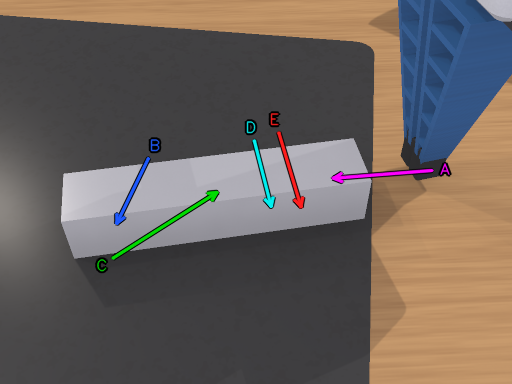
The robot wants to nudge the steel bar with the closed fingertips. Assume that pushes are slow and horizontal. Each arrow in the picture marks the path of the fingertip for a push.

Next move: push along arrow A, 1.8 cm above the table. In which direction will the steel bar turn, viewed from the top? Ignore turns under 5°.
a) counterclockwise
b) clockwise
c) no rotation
c
